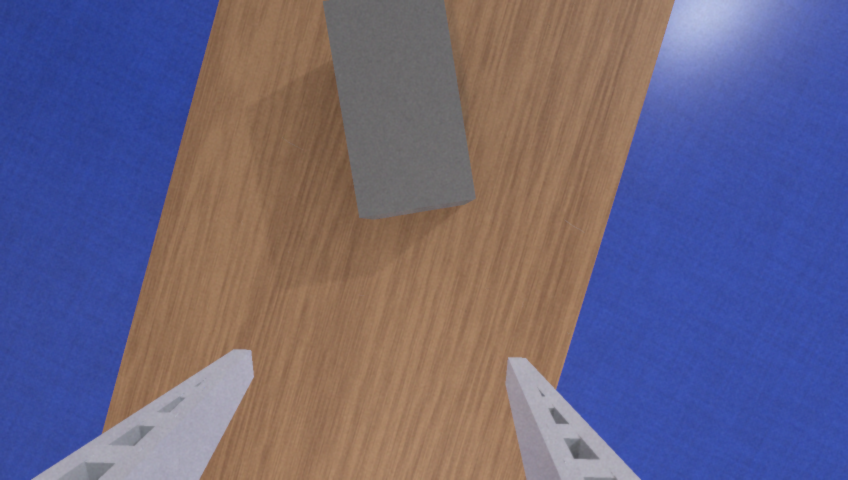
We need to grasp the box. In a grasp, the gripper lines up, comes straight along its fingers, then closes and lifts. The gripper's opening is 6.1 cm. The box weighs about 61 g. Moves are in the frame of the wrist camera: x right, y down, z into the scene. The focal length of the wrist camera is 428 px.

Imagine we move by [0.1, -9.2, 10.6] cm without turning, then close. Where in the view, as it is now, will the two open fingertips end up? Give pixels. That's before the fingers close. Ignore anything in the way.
[341, 112] and [466, 115]

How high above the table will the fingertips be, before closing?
2.6 cm

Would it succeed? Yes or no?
Yes

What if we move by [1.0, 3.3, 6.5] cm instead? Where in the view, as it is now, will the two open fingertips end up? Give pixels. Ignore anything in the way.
[344, 399] and [500, 404]

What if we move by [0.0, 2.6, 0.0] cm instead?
[252, 471] and [506, 479]

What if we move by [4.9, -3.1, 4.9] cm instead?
[445, 237] and [618, 241]

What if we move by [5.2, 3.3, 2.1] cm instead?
[462, 458] and [673, 464]

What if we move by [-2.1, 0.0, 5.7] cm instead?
[258, 319] and [421, 324]

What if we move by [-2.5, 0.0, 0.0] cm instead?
[147, 363] and [402, 371]

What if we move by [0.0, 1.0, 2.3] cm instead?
[284, 374] and [491, 380]

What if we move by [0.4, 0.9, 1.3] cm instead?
[286, 382] and [512, 389]
